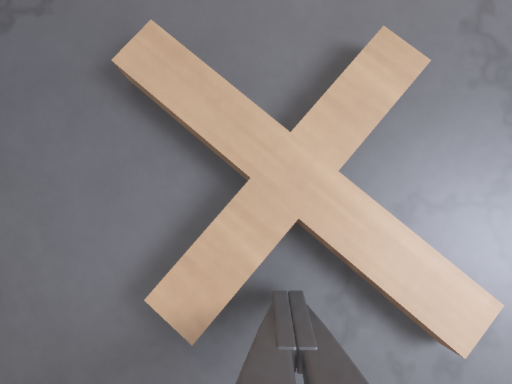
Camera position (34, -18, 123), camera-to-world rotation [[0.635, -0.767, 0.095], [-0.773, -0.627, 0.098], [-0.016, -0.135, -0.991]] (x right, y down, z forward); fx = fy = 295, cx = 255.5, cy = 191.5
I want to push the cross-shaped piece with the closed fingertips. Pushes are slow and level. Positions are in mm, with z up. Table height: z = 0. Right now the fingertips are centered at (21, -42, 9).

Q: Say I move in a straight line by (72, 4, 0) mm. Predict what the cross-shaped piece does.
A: It slides, and turns counterclockwise by about 35° (seen from above).

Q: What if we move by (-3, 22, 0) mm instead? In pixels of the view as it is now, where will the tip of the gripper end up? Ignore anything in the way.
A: (237, 269)
